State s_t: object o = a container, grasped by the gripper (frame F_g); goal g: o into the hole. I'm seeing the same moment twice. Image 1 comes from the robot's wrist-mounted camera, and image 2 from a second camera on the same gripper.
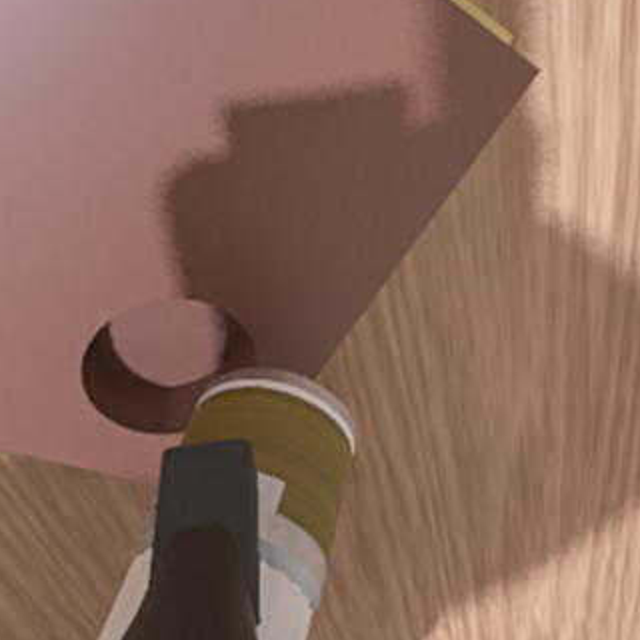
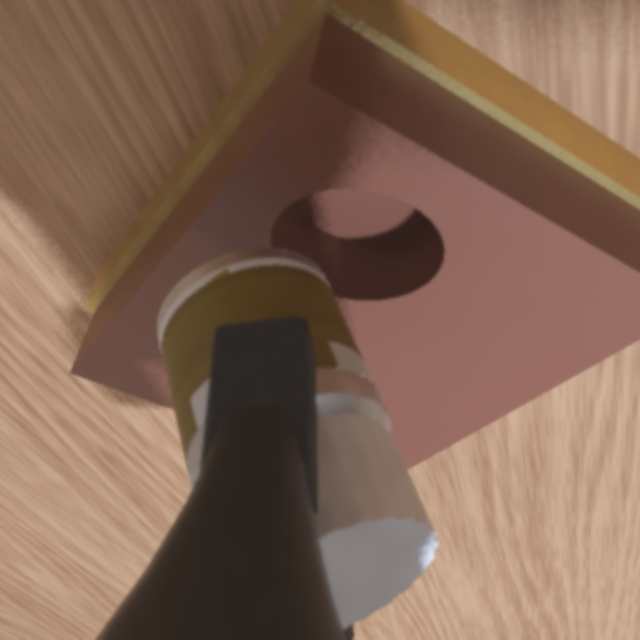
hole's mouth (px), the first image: [172, 371]
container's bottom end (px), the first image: [281, 414]
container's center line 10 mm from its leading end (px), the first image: [261, 473]
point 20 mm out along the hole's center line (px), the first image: [185, 471]
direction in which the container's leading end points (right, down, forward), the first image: [0.16, -0.67, 0.73]
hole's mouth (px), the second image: [357, 249]
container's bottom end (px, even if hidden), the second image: [242, 301]
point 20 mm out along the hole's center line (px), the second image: [340, 375]
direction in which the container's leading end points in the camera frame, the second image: [-0.40, -0.60, 0.69]
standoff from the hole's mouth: 11.2 mm
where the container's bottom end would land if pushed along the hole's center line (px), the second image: [259, 235]
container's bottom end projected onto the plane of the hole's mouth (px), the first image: [266, 364]
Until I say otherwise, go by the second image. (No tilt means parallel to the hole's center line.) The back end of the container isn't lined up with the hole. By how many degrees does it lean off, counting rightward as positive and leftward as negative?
+24°
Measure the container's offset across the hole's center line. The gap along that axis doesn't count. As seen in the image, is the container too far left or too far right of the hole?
Too far left
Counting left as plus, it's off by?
13.6 mm
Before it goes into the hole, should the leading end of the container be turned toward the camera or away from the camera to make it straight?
toward
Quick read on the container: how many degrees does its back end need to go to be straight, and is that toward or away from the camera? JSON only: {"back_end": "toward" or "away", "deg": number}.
{"back_end": "away", "deg": 12}
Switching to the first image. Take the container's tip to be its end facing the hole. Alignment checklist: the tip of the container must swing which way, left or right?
left
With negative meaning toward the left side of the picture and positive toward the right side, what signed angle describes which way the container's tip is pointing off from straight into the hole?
+26°
